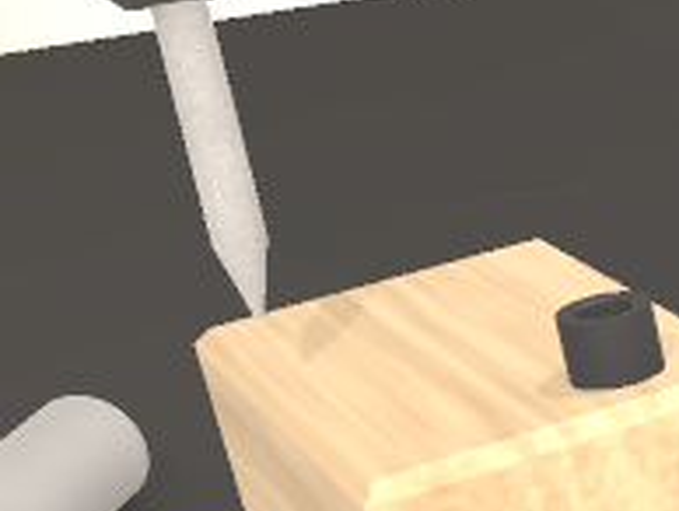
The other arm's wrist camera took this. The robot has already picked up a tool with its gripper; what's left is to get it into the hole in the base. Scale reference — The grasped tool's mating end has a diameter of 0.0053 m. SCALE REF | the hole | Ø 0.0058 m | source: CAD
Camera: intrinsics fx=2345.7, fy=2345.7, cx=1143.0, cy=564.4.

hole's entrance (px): [603, 307]
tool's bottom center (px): [260, 318]
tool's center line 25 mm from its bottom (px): [195, 69]
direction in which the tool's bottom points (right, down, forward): [0.16, 0.95, 0.25]
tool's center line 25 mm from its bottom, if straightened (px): [189, 74]
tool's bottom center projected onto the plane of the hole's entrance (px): [262, 327]
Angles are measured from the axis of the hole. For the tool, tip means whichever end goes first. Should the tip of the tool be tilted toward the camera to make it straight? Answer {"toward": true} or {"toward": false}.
{"toward": false}
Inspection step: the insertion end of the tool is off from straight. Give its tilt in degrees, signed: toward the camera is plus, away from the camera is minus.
10.9°
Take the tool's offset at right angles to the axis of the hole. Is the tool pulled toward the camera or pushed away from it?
pushed
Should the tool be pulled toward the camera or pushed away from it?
pulled
